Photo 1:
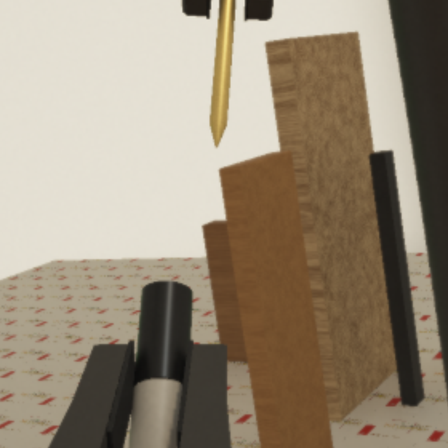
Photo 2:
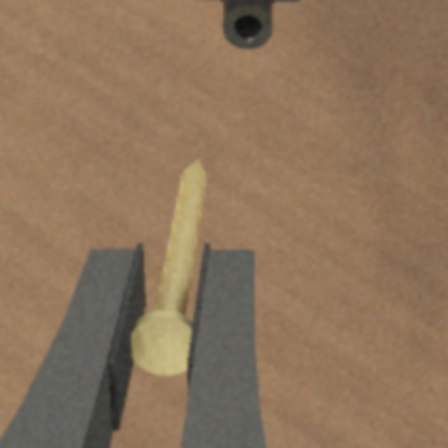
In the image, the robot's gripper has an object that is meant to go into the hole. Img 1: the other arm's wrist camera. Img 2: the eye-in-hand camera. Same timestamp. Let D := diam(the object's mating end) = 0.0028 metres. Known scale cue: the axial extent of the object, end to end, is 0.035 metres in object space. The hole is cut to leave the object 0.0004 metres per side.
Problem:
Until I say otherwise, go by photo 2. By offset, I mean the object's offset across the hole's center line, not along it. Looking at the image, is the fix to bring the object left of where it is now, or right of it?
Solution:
The fix is to bring it right.
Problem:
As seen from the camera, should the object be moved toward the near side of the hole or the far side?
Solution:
near
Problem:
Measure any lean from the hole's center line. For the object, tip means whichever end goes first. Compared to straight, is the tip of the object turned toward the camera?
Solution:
No
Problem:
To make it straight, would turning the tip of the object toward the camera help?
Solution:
Yes
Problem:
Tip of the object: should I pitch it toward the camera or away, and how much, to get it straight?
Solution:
Toward, 7°
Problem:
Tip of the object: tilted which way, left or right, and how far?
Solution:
3° to the right
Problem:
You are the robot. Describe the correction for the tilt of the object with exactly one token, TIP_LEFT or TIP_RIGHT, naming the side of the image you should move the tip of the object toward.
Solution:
TIP_LEFT
